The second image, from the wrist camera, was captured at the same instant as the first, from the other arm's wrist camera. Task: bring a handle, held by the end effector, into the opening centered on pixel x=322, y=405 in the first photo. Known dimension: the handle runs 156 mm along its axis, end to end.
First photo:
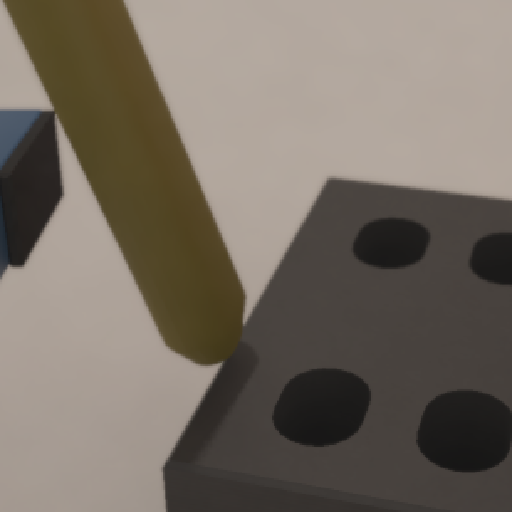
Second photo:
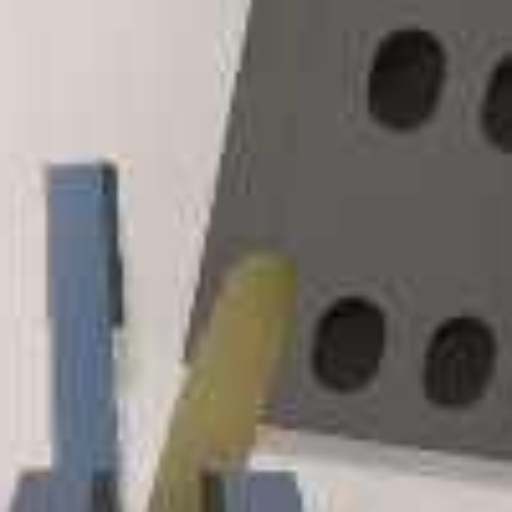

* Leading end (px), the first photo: x=217, y=345
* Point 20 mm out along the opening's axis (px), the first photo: x=321, y=241
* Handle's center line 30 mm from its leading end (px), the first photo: x=113, y=109
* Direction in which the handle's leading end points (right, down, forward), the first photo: [0.27, 0.83, 0.48]
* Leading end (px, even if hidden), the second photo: x=260, y=291
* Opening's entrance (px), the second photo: x=348, y=345
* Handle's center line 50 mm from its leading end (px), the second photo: x=223, y=398
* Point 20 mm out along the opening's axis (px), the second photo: x=393, y=378
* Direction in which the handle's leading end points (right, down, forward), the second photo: [0.13, -0.35, 0.93]
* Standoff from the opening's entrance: 1.6 mm
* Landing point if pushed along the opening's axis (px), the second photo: x=257, y=289
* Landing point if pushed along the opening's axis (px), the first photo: x=218, y=356
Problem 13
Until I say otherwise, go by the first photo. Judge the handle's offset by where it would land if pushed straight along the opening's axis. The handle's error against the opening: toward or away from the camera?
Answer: Away
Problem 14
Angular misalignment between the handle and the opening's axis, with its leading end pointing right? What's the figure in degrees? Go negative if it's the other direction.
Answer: 17
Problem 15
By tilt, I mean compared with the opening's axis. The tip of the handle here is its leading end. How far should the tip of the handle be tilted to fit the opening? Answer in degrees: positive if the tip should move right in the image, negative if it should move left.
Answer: -17°
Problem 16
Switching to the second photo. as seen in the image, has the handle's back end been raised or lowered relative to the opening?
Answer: it's been lowered.
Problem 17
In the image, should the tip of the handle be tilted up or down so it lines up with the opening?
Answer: down
